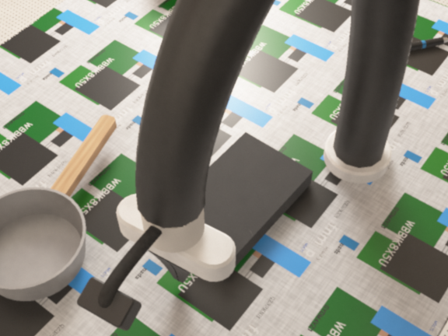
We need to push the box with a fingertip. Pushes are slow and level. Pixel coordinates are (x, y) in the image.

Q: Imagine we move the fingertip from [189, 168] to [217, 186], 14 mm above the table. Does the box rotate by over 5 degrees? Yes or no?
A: No

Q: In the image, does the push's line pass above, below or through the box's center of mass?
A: Through it

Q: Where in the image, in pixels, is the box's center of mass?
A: [237, 198]
